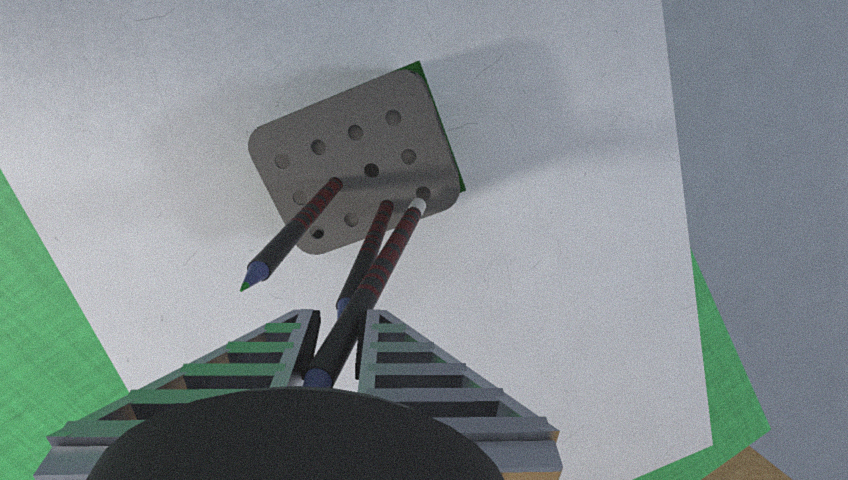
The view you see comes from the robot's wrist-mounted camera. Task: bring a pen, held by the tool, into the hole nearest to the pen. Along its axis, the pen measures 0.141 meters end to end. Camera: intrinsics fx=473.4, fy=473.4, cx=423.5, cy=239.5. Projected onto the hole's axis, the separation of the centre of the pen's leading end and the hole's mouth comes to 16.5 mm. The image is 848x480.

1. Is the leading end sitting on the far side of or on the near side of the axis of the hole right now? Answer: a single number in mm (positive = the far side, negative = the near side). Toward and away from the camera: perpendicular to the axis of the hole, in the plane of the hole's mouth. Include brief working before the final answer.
Leading end at (418, 204), hole at (423, 193)
Gap along the axis ≈ 16.5 mm
Pushed straight in, it lands at (420, 195)
Its miss has a component of 2.1 px to the far side
Scale that way ≈ 1.94 px/mm
Offset = 2.1 / 1.94 = 1.1 mm
Answer: 1.1
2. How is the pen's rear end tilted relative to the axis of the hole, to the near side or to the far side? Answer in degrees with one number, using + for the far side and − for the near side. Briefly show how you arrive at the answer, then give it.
Leading end at (418, 204)
50 mm back along its center line: (395, 245)
If it were straight, that would be at (412, 243)
The difference has a component of 5.5 px to the far side
At about 2.52 px/mm, that's 5.5 / 2.52 = 2.2 mm
Its rear end leans asin(2.2 / 50) = 3° that way, so its leading end points to the near side
Answer: 3
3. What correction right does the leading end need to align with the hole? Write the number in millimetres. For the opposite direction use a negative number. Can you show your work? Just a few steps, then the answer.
Leading end at (418, 204), hole at (423, 193)
Gap along the axis ≈ 16.5 mm
Pushed straight in, it lands at (420, 195)
Its miss has a component of 2.4 px left
Scale that way ≈ 2.01 px/mm
Offset = 2.4 / 2.01 = 1.2 mm
Answer: 1.2
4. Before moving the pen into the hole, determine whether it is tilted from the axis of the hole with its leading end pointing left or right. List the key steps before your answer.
Leading end at (418, 204)
50 mm back along its center line: (395, 245)
If it were straight, that would be at (412, 243)
The difference has a component of 16.0 px left
At about 2.72 px/mm, that's 16.0 / 2.72 = 5.9 mm
Its rear end leans asin(5.9 / 50) = 7° that way, so its leading end points right
Answer: Right
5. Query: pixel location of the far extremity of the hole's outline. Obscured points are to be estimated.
(422, 200)
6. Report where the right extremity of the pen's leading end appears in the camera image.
(424, 205)
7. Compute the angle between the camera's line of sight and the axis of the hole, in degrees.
15 deg
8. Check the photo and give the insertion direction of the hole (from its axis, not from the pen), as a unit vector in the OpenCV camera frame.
[0.04, -0.35, 0.94]
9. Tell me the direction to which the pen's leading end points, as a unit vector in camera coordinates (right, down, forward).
[0.16, -0.37, 0.91]
